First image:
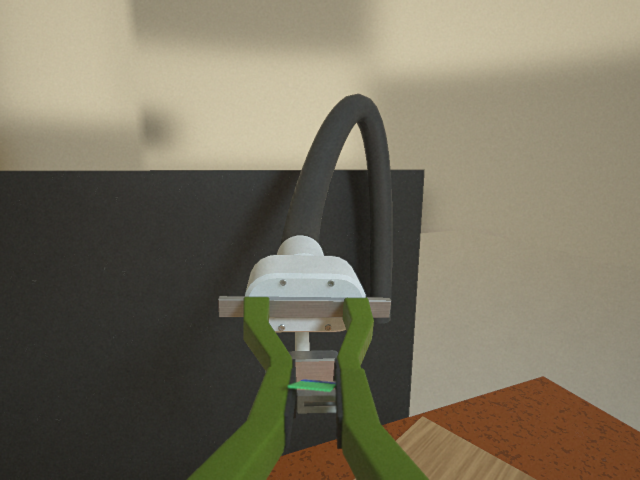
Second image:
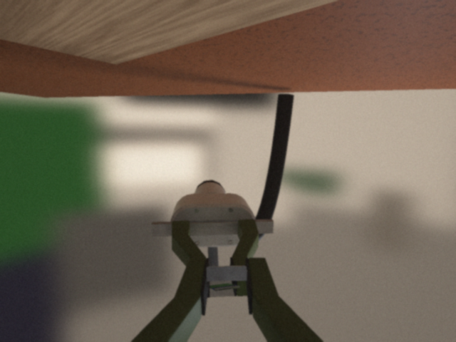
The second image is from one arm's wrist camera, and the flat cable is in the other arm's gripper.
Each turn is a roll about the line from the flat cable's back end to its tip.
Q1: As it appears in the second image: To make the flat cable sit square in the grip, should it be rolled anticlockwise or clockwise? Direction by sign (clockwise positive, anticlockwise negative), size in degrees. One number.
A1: 4
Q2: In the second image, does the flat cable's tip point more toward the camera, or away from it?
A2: toward
